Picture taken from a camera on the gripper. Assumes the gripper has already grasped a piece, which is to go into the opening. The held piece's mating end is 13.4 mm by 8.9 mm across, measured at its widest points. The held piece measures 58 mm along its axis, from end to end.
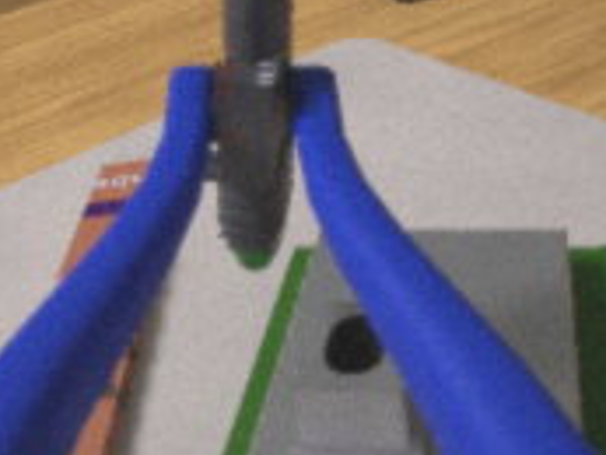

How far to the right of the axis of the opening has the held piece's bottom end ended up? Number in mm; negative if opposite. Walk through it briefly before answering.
Tip at (256, 253), opening at (355, 343)
Gap along the axis ≈ 16.3 mm
Pushed straight in, it lands at (273, 331)
Its miss has a component of 78.5 px to the left
Scale that way ≈ 5.81 px/mm
Offset = 78.5 / 5.81 = 13.5 mm
=> -13.5
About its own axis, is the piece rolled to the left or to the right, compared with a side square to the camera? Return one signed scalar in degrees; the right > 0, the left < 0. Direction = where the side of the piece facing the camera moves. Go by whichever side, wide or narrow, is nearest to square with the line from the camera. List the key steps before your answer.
Across its tip, its midline runs from (239, 251) to (273, 255)
Square to the camera, that would run from (239, 253) to (273, 253)
So it's rolled about 8° to the left
=> -8
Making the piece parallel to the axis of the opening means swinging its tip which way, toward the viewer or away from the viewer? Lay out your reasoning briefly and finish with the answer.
If it were straight, the piece would be seen about 56° from end-on
It's seen about 48° from end-on
Its top leans 56 - 48 = 8° toward the viewer, so its tip points away from the viewer
=> toward
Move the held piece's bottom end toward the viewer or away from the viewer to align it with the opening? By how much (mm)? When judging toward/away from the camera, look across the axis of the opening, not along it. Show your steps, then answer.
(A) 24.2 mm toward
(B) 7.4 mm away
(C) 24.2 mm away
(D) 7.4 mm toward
Tip at (256, 253), opening at (355, 343)
Gap along the axis ≈ 16.3 mm
Pushed straight in, it lands at (273, 331)
Its miss has a component of 28.5 px away from the viewer
Scale that way ≈ 3.87 px/mm
Offset = 28.5 / 3.87 = 7.4 mm
=> D
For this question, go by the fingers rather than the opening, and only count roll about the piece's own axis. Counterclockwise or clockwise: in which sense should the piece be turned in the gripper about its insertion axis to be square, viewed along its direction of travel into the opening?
Counterclockwise
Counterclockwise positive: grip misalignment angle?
-9°
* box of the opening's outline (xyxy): [323, 315, 387, 374]
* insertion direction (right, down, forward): [0.18, 0.92, 0.34]
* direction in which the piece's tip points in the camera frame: [0.00, 0.88, 0.47]
